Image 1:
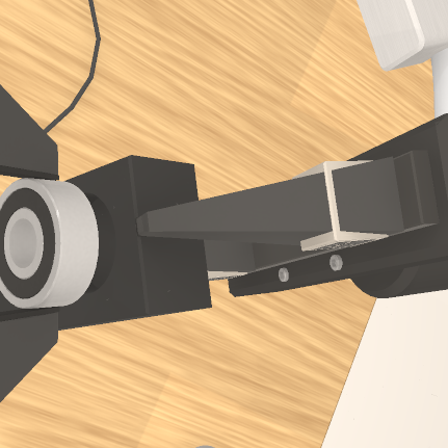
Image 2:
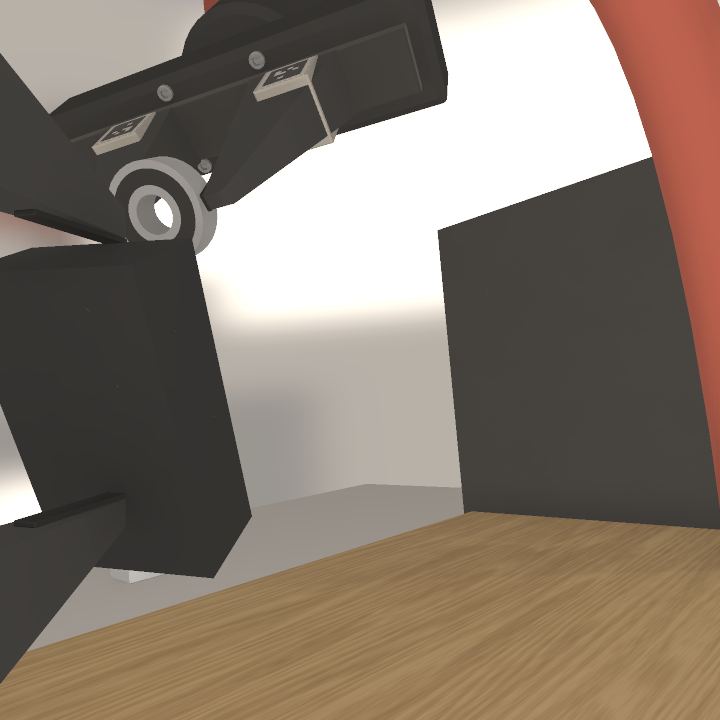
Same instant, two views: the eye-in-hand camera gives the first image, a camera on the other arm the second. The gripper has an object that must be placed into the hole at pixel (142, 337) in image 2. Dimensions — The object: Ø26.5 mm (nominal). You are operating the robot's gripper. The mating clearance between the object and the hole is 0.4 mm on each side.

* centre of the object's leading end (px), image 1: (59, 243)
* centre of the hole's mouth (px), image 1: (82, 243)
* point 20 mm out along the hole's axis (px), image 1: (11, 243)
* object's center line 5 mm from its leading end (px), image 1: (38, 243)
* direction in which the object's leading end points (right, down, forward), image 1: [0.59, 0.00, 0.81]
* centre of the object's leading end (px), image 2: (154, 214)
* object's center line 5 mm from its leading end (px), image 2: (164, 211)
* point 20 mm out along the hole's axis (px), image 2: (184, 309)
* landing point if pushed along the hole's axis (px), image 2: (97, 234)
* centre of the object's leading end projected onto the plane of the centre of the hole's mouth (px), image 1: (144, 243)
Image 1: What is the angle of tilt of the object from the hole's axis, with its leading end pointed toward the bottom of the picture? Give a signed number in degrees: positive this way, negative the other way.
0
